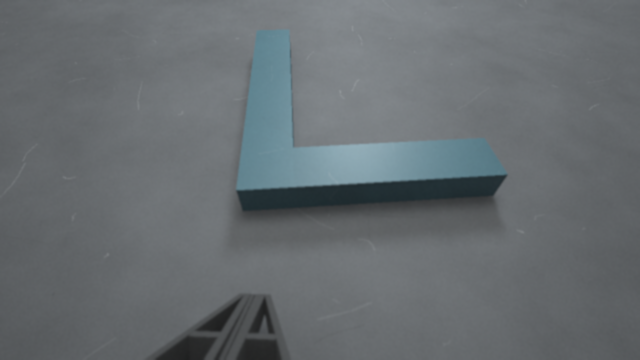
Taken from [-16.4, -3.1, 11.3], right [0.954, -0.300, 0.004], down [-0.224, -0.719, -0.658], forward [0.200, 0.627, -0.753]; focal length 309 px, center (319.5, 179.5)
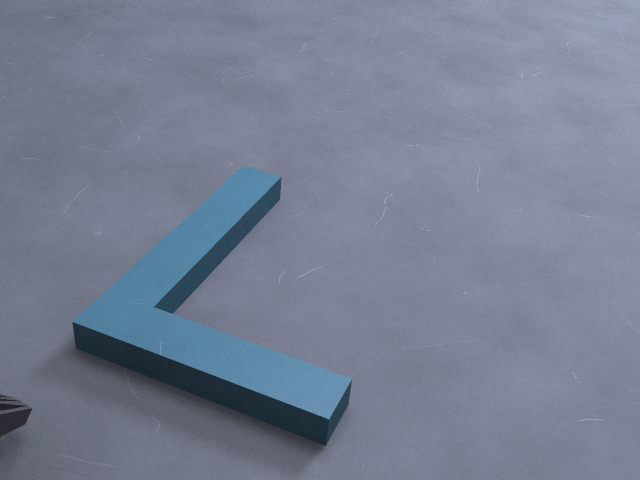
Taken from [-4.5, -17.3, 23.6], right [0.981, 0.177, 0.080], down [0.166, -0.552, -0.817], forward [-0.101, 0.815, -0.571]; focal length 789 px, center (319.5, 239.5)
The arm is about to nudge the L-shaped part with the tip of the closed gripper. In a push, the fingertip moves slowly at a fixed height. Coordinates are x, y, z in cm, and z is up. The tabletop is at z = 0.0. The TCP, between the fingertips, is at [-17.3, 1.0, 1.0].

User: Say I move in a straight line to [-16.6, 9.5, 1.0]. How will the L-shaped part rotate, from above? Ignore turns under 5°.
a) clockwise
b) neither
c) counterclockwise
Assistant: a
